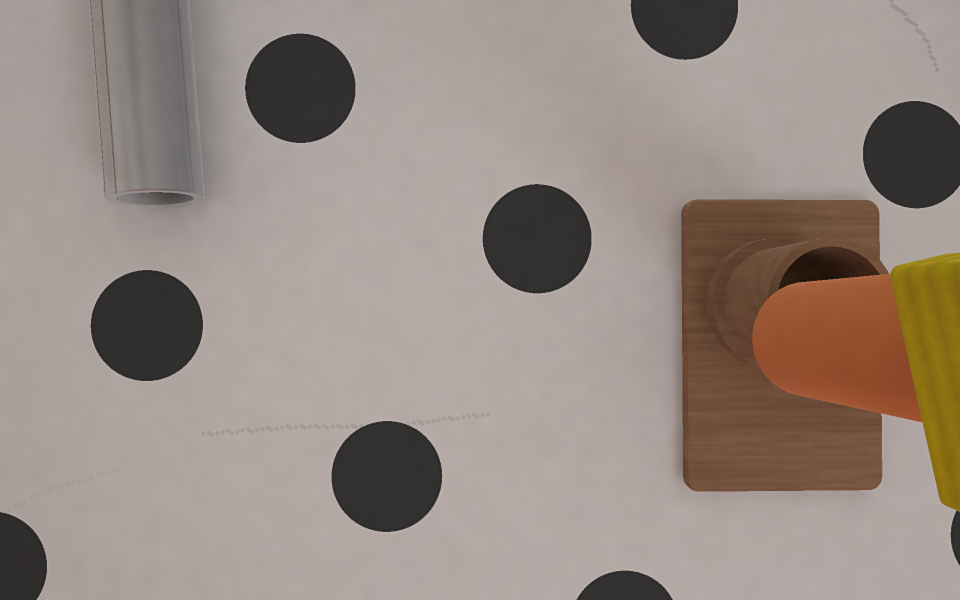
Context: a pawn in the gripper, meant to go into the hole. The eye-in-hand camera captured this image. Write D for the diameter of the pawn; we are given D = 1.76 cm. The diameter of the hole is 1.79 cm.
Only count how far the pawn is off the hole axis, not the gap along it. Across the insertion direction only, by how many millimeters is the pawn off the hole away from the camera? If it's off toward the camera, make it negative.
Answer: -6 mm

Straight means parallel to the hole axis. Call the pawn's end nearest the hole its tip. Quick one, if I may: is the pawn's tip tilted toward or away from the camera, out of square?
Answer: Toward

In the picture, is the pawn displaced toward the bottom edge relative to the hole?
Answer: Yes

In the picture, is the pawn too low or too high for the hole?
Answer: It's too low in the picture.
